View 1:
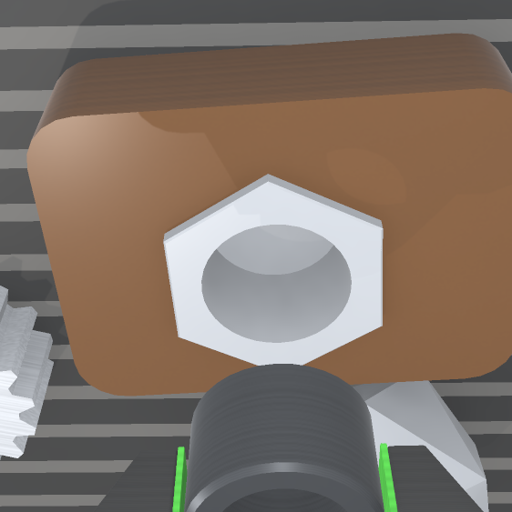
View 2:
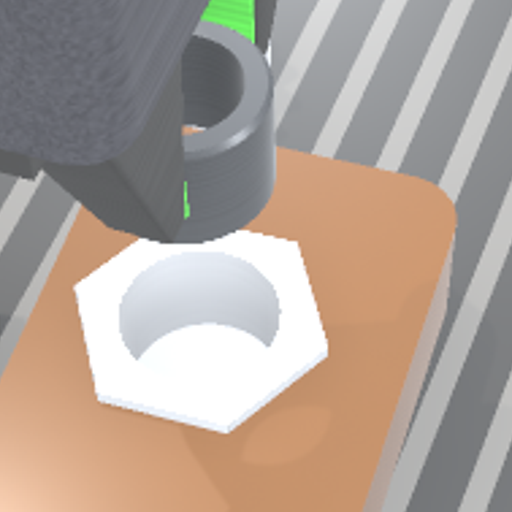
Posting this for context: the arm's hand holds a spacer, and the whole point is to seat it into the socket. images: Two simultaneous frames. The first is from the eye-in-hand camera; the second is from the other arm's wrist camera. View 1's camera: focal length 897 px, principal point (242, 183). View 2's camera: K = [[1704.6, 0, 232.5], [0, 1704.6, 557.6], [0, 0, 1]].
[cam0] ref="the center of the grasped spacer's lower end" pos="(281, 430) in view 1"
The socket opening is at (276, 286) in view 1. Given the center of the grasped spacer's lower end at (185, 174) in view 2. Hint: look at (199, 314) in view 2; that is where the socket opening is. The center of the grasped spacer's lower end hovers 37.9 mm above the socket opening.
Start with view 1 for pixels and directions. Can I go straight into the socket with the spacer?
Yes. It's lined up and straight, so push it straight in.
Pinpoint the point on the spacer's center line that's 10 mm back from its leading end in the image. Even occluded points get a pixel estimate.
(282, 479)
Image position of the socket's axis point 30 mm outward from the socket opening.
(280, 395)
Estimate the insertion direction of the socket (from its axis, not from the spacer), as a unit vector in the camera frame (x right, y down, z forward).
[0.01, -0.53, 0.85]
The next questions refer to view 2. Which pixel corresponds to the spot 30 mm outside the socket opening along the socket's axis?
(188, 206)
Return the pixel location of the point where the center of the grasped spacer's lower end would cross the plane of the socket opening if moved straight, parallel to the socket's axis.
(198, 314)
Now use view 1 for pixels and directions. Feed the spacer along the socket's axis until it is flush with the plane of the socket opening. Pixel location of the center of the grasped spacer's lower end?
(276, 286)
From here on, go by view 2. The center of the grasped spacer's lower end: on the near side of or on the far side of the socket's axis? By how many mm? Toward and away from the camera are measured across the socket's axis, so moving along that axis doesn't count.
0.0 mm
